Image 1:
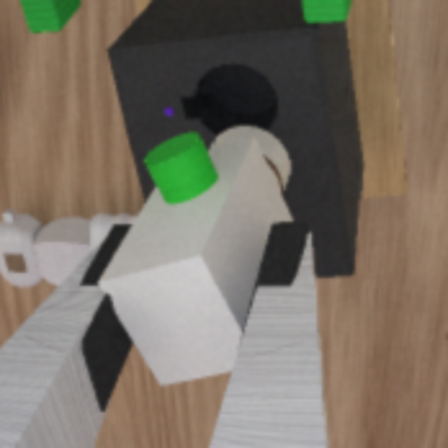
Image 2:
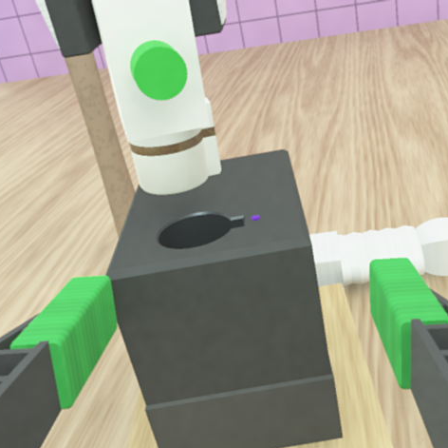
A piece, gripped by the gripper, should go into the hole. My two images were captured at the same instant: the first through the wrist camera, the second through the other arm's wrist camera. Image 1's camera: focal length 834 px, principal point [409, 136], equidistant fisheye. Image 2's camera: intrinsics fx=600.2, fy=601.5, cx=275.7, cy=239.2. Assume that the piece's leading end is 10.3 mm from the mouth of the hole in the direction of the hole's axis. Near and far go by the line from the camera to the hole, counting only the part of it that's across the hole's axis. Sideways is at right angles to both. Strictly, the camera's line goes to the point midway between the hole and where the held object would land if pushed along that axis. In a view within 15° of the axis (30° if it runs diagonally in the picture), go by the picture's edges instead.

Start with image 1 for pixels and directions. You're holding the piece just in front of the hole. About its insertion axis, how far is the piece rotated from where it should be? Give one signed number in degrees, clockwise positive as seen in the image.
-14°
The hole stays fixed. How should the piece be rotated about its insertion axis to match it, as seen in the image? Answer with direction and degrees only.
clockwise 14 degrees
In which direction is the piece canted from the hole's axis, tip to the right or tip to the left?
Right
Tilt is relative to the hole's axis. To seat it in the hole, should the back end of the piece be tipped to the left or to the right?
right
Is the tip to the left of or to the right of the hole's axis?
Right
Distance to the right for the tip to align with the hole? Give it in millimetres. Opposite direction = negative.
-8
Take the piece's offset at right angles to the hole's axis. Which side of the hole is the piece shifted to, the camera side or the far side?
The far side, 7 mm.
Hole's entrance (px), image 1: [235, 105]
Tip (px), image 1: [249, 162]
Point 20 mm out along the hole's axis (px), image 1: [218, 144]
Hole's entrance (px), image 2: [194, 229]
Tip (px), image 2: [175, 180]
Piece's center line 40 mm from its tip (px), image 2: [141, 18]
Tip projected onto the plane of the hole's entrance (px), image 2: [184, 215]
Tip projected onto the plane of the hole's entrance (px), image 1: [256, 141]
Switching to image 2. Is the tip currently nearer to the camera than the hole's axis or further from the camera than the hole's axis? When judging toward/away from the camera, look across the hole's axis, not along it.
Further
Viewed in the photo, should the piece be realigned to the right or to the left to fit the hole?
Right
